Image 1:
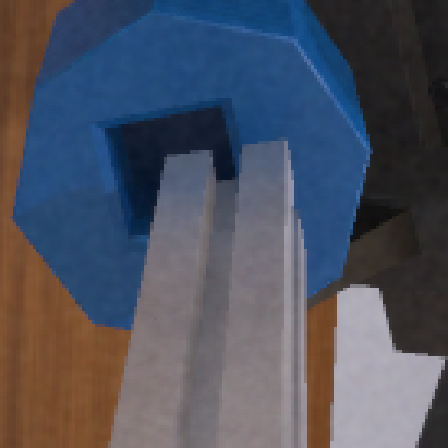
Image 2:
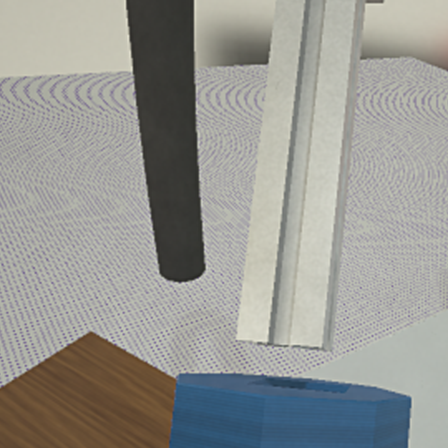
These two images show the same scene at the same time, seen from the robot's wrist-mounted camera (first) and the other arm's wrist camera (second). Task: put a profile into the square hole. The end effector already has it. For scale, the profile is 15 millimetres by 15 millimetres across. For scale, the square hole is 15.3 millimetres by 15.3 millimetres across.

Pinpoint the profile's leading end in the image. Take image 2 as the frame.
(287, 346)
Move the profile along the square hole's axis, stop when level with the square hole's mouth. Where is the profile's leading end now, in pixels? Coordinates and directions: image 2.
(283, 386)
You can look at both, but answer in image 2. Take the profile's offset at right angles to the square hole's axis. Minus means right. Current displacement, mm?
4 mm
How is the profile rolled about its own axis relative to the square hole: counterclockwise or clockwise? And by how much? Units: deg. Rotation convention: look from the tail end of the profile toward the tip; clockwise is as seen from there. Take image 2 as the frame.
clockwise, 2°
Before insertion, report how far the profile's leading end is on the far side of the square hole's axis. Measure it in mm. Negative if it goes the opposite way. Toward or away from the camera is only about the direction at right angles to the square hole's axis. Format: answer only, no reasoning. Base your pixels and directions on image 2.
-7
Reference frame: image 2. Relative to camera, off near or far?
Near
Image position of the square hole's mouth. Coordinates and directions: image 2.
(302, 384)
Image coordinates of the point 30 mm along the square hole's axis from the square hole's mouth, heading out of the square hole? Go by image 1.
(169, 268)
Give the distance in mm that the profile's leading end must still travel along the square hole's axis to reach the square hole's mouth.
7 mm
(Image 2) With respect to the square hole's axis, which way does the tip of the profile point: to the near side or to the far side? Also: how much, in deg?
near side, 2°
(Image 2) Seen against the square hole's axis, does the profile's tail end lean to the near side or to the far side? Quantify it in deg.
far side, 2°
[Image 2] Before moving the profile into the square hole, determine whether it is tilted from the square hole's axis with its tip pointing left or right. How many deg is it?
0°
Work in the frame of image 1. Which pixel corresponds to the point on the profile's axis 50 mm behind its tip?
(220, 390)
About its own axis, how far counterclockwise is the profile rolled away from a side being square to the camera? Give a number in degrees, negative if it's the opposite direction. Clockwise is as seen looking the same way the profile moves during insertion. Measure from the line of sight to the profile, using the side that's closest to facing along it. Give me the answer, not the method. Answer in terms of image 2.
-12
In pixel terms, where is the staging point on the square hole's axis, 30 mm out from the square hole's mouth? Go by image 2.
(317, 237)
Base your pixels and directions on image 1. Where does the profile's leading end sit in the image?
(236, 203)
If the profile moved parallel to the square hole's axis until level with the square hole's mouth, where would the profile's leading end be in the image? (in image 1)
(235, 182)
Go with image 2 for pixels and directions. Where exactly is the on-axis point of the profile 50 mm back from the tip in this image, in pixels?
(314, 94)
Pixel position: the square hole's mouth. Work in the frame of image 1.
(174, 176)
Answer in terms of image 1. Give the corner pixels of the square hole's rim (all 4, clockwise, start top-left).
(102, 131), (222, 108), (245, 220), (128, 242)
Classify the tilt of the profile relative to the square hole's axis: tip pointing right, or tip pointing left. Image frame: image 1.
right
